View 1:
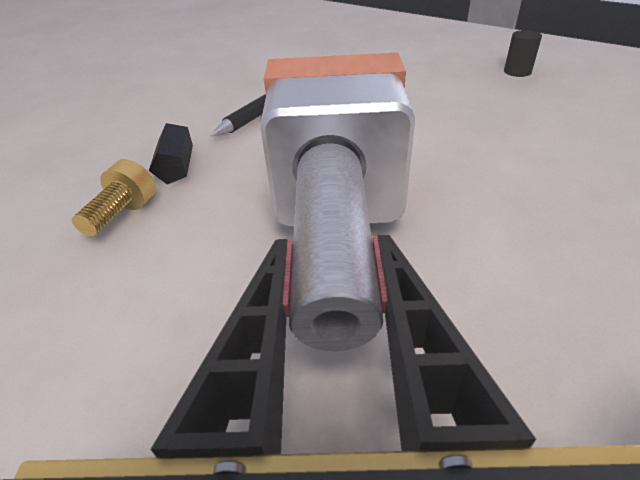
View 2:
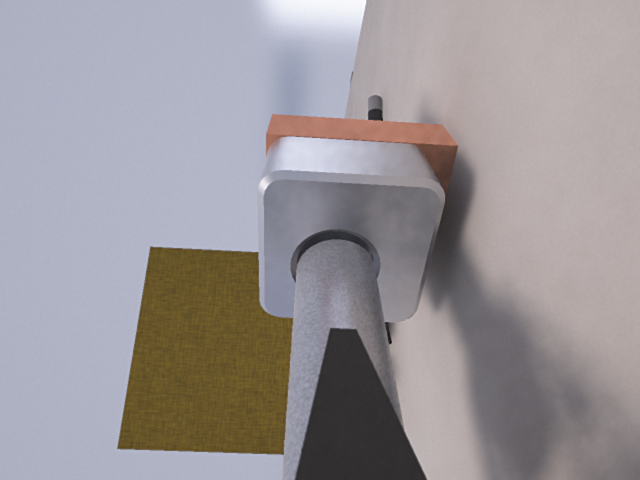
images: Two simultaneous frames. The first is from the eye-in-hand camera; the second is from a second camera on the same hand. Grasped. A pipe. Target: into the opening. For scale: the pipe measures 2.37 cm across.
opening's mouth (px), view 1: (329, 168)
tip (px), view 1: (329, 172)
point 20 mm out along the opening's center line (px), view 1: (330, 200)
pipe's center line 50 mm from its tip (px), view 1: (333, 269)
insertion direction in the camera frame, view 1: [-0.01, -0.67, 0.74]
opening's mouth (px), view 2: (335, 267)
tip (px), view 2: (335, 272)
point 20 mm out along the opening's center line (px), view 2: (337, 312)
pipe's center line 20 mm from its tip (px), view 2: (338, 318)
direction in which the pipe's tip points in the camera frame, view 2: [0.00, -0.55, 0.84]
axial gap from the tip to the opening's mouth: 2 mm
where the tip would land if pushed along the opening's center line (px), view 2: (335, 267)
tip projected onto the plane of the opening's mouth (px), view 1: (329, 168)
